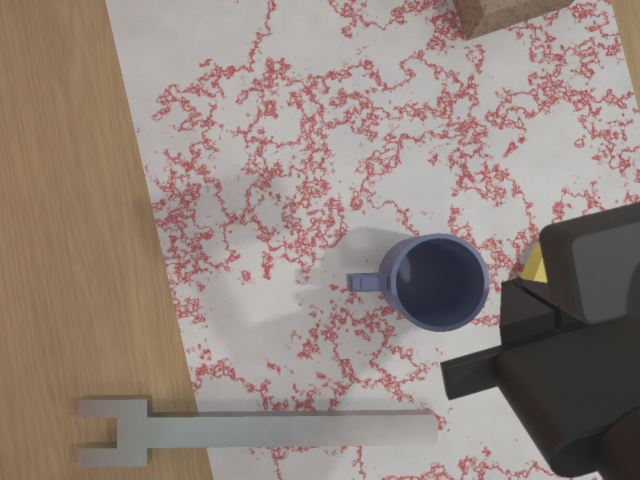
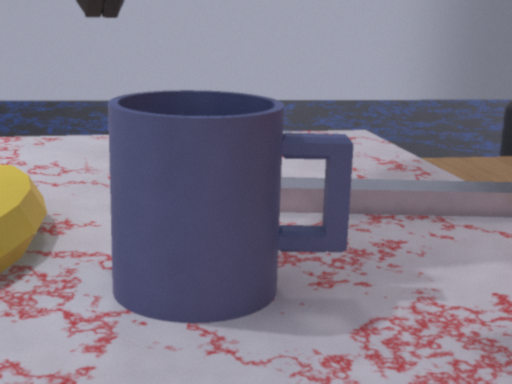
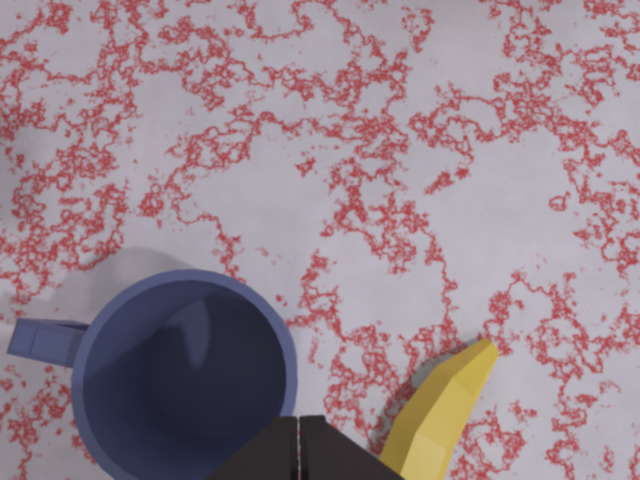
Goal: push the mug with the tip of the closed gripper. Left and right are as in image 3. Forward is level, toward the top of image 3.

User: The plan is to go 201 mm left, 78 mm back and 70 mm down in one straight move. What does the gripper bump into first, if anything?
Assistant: Nothing
